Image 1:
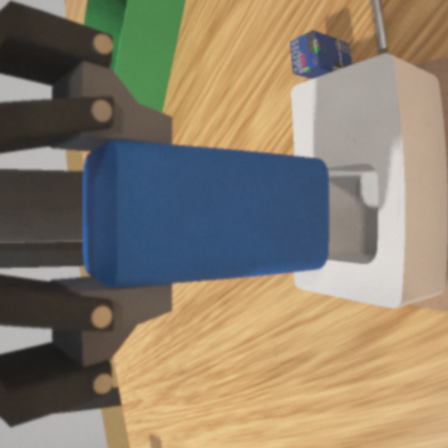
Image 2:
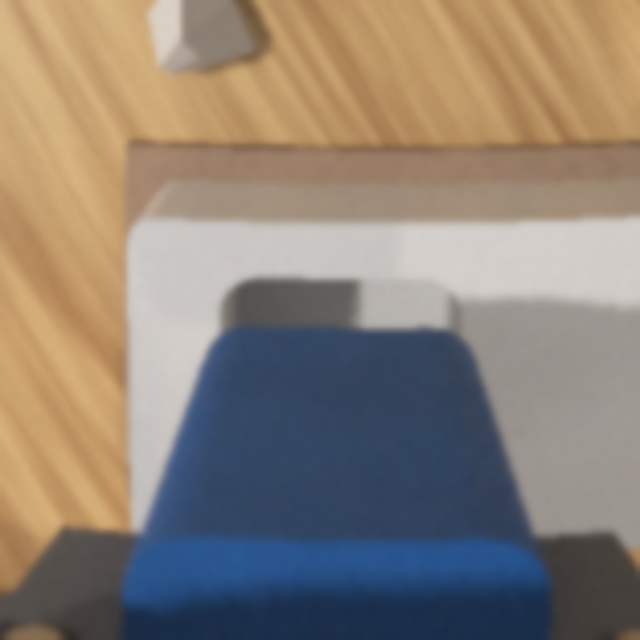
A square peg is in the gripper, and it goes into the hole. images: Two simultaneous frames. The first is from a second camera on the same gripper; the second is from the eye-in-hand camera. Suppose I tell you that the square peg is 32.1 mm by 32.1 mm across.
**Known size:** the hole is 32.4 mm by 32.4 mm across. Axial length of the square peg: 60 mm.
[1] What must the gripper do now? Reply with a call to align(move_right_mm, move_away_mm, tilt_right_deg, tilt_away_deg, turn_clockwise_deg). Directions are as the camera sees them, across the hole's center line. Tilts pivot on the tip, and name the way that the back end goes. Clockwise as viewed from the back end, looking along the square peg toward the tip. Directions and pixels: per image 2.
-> align(0.0, 0.0, 0, 0, 0)

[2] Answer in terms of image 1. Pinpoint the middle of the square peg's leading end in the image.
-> (291, 213)

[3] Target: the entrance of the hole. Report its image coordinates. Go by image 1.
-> (341, 213)

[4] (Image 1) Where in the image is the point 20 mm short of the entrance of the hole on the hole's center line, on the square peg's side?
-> (299, 213)

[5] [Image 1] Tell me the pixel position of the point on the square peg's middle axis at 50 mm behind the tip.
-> (137, 213)

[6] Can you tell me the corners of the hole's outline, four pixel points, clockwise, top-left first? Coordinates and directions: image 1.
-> (308, 170), (377, 161), (377, 266), (308, 257)

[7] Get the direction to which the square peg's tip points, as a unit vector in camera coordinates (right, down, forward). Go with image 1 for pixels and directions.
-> [0.94, 0.00, 0.35]

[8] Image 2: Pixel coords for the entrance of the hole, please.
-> (339, 389)

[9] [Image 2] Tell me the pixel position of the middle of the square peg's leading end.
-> (338, 451)

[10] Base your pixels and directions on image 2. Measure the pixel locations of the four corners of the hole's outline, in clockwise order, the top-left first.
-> (218, 275), (462, 277), (457, 494), (219, 492)

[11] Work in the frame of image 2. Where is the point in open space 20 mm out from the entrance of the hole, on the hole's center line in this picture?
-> (338, 441)

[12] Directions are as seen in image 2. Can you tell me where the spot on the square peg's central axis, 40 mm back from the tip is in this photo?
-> (336, 600)

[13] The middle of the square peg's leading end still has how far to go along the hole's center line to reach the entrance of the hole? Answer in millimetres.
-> 23.3 mm

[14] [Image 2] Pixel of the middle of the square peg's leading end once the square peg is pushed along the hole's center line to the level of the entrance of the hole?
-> (339, 390)

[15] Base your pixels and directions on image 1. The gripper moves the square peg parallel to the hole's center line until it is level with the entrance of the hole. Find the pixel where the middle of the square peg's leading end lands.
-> (341, 213)
